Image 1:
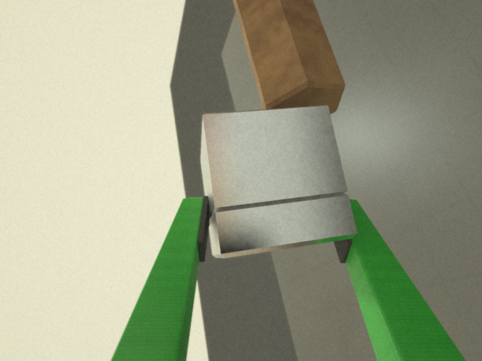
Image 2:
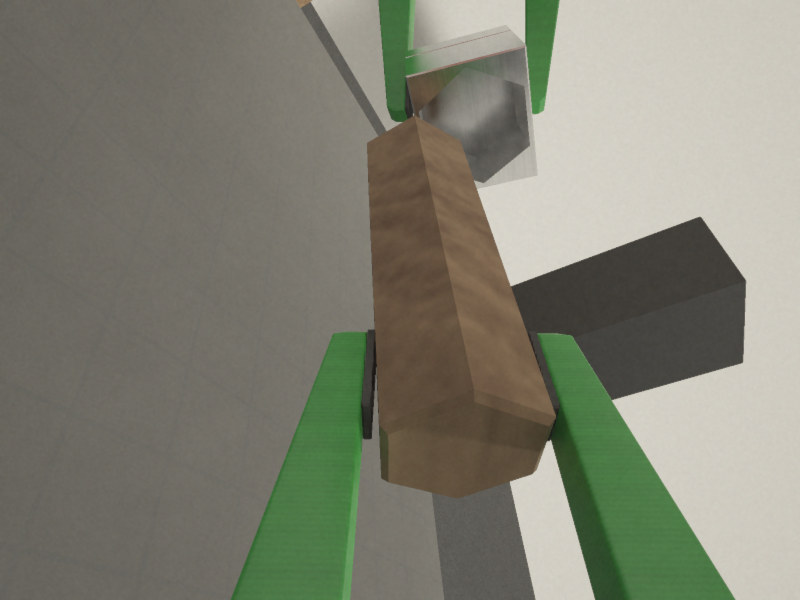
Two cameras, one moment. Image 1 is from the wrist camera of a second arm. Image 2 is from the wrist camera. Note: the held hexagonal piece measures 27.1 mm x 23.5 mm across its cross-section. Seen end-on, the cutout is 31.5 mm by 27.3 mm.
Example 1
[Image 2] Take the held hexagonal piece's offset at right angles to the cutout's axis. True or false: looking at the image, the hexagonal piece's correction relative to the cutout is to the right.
True

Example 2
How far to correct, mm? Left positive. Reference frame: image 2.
-17.7 mm

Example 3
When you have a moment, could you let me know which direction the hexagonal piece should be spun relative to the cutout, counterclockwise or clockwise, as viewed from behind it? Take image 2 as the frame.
Counterclockwise

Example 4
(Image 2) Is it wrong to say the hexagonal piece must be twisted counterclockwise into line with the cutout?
No

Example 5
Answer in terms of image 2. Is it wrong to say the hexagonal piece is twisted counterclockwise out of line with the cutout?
Yes

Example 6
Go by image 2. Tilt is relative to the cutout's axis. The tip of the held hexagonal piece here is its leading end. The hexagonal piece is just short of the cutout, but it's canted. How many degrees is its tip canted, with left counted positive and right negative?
+3°

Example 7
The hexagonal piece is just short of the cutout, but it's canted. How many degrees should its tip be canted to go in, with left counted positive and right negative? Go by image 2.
-3°

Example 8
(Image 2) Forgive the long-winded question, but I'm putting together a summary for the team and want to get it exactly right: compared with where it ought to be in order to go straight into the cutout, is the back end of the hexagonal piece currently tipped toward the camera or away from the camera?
Away

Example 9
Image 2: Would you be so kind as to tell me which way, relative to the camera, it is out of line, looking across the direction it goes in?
Away from the camera
